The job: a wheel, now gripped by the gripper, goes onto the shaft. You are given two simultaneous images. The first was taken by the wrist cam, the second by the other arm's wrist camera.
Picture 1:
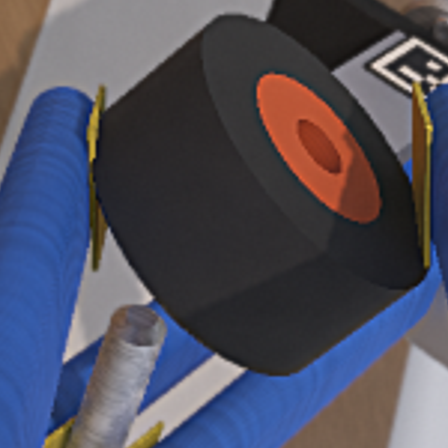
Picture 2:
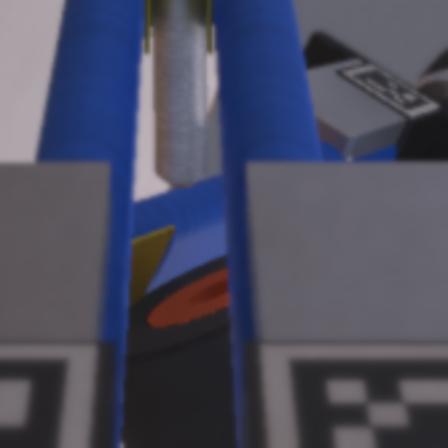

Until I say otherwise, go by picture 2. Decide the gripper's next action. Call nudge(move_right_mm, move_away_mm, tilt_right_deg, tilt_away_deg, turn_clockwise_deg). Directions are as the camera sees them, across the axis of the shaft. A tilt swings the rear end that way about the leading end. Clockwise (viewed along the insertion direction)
nudge(-3.9, -0.6, -22, 19, 0)
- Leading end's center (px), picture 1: (203,237)
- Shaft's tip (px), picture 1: (142,316)
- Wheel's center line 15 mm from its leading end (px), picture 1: (307,156)
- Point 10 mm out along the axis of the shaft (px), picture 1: (165,250)
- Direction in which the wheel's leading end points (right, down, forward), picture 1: [-0.71, 0.61, 0.34]
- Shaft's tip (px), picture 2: (181,180)
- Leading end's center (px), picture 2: (214,290)
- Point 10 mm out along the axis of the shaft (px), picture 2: (182,255)
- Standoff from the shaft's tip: 15.3 mm
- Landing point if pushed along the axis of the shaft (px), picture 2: (213,177)
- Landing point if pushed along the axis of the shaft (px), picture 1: (165,339)
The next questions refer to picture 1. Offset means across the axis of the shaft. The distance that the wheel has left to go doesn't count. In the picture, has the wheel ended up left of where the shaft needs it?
No
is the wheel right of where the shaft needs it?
yes
